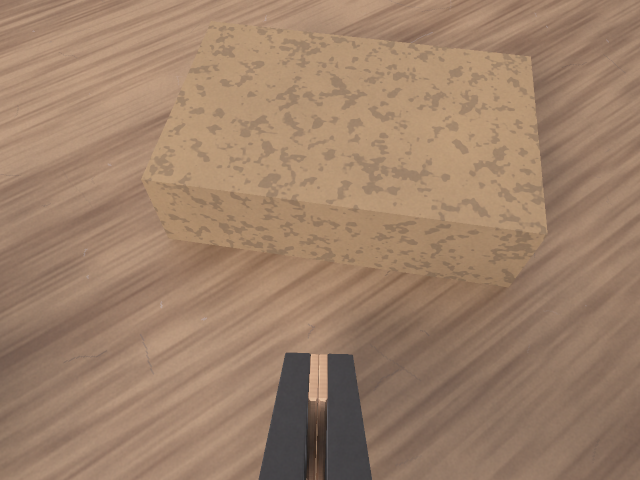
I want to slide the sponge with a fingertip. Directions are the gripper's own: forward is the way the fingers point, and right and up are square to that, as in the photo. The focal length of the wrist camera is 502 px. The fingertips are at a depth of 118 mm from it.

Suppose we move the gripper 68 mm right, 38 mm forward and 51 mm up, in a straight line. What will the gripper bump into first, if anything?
The sponge

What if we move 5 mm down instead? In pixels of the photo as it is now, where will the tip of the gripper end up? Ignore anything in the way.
[317, 409]
